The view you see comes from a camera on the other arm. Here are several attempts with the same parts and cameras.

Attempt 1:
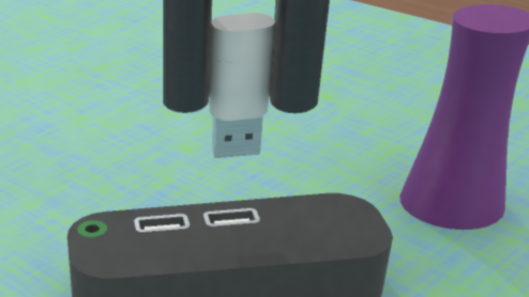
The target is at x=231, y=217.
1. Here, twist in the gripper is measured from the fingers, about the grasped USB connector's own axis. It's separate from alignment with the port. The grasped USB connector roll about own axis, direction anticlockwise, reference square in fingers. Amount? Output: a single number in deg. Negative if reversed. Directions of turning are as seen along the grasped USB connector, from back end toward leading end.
11.0
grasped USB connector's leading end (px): x=235, y=152
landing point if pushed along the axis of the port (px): x=232, y=217

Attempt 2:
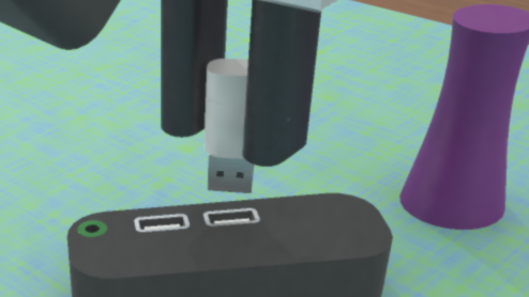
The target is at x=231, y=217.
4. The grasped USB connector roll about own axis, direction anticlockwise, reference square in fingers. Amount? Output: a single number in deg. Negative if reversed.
28.9
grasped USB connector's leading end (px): x=229, y=188
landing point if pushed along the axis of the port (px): x=228, y=209

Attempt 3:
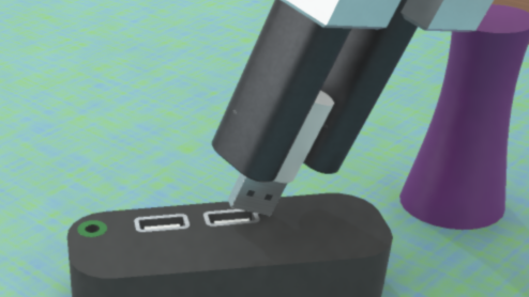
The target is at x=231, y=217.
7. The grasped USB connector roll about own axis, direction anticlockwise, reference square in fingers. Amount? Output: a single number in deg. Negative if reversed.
-29.9
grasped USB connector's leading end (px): x=248, y=208
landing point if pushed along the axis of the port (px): x=248, y=216

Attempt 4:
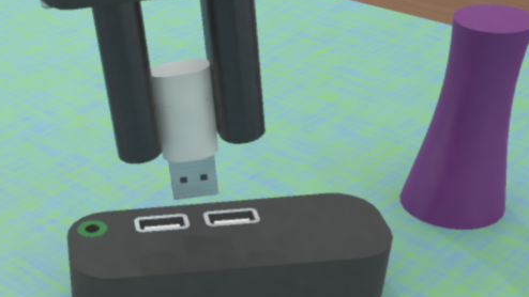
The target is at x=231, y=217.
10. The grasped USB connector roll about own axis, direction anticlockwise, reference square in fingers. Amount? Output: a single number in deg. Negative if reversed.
-7.6
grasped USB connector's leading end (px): x=196, y=193
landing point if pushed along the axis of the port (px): x=195, y=222

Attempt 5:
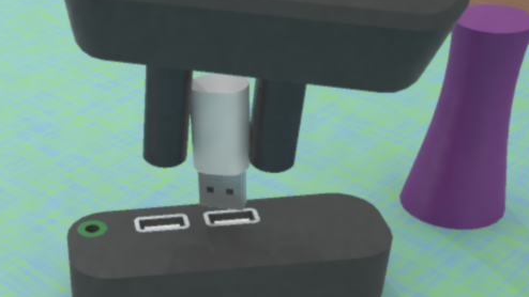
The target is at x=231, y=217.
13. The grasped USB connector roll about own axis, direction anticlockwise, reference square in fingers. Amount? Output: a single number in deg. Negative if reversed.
-16.5
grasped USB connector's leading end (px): x=222, y=204
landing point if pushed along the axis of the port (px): x=222, y=220

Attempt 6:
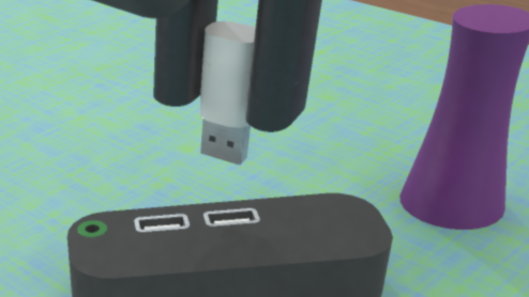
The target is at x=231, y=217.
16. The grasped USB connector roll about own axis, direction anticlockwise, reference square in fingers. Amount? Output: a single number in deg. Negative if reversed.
-1.4
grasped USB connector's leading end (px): x=223, y=156
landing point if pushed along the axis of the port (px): x=221, y=206

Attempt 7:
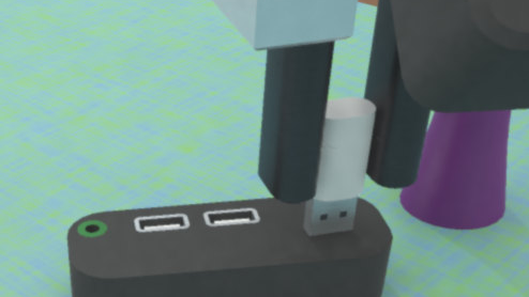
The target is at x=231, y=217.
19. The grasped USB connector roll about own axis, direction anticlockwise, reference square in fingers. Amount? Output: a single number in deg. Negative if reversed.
0.0
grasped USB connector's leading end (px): x=327, y=229
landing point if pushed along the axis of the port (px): x=327, y=230

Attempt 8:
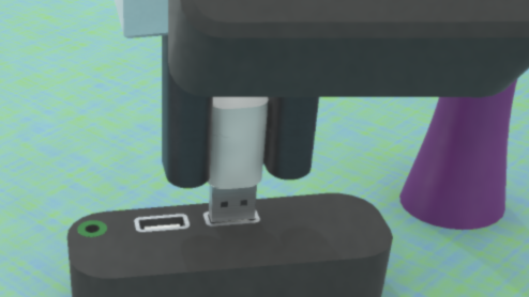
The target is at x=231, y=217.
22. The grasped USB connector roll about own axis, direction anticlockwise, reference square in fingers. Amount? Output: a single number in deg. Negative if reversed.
0.0
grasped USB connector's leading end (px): x=231, y=216
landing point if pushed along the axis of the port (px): x=231, y=217
